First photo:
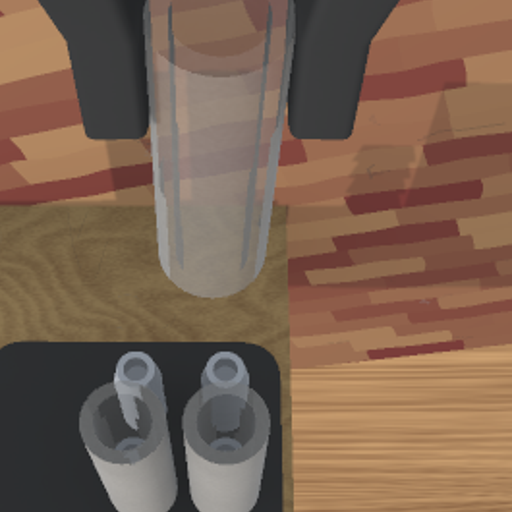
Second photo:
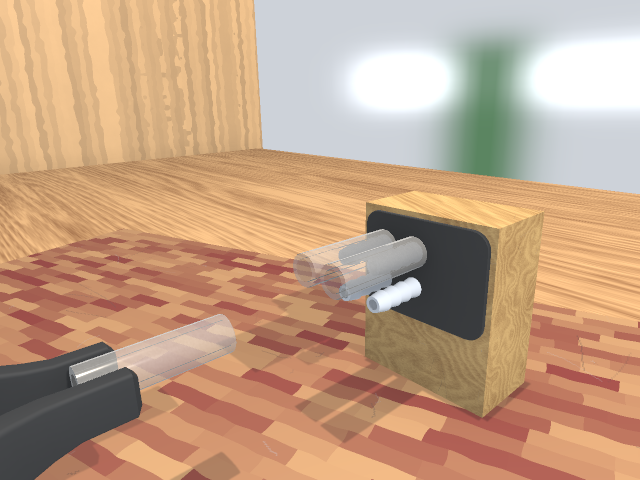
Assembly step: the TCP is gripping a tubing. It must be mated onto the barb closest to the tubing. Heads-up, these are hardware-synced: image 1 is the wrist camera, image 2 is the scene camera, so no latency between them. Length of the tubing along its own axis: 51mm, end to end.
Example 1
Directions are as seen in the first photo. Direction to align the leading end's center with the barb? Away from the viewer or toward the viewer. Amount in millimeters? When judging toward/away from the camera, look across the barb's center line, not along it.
4 mm away

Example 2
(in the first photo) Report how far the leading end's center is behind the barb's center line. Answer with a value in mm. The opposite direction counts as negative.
-4

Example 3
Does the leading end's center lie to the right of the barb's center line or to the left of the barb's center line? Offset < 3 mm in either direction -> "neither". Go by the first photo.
neither

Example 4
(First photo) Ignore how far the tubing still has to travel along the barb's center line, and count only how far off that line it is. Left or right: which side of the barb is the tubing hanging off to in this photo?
left
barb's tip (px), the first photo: x=225, y=369
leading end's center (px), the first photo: x=212, y=249
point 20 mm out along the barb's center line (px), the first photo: x=226, y=332
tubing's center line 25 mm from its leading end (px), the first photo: x=215, y=156
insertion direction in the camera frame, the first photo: [0.00, 0.44, 0.90]
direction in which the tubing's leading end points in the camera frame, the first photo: [-0.02, 0.45, 0.89]
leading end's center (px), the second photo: x=226, y=332
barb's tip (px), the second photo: x=344, y=293
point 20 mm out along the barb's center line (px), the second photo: x=311, y=306
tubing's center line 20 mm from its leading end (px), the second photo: x=174, y=352
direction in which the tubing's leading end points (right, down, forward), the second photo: [0.76, -0.22, 0.61]
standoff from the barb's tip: 63 mm
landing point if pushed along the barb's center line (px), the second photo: x=347, y=285
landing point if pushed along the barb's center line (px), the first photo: x=213, y=390
